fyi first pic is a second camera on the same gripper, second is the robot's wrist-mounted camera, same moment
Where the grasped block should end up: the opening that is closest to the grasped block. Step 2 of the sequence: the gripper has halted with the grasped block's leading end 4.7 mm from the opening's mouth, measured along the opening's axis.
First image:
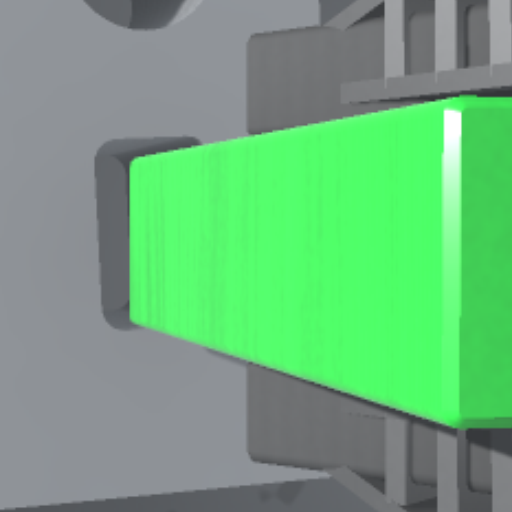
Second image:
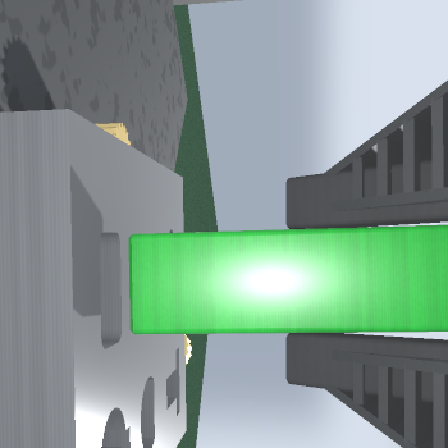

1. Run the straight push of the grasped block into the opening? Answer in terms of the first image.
Not yet. Tilt the grasped block's tail end 2 degrees away from the camera, pivoting on its tip. Twist it 3 degrees counterclockwise, as seen from its tail end. Then slide it straight in.

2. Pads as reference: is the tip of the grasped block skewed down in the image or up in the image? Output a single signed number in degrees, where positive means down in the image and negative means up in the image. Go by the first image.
-1
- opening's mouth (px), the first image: (156, 232)
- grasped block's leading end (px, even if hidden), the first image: (173, 241)
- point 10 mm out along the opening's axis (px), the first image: (183, 232)
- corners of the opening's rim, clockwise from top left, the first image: (93, 139), (208, 135), (218, 324), (103, 332)
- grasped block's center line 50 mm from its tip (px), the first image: (359, 252)
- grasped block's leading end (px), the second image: (134, 284)
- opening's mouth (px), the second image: (111, 288)
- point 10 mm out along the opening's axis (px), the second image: (163, 288)
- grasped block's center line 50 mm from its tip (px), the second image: (410, 278)
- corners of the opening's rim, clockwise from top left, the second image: (99, 231), (120, 232), (122, 340), (101, 351)
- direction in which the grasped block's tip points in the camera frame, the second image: [-0.99, 0.02, 0.13]
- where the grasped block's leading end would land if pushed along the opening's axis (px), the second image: (110, 284)
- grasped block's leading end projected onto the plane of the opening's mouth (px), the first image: (161, 241)

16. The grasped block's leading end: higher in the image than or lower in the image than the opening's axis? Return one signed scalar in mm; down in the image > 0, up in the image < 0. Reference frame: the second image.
-1

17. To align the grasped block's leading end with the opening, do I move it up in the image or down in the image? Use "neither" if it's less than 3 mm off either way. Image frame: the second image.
neither

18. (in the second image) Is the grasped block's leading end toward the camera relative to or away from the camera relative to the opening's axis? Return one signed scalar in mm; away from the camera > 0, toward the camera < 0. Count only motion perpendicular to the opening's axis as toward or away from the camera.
-1

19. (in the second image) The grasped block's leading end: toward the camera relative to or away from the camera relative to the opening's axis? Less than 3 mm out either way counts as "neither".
neither
